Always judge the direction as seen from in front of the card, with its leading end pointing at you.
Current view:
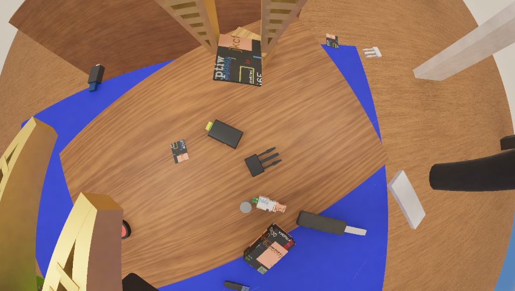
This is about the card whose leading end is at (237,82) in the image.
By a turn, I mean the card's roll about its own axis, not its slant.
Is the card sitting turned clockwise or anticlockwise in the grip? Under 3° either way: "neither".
clockwise
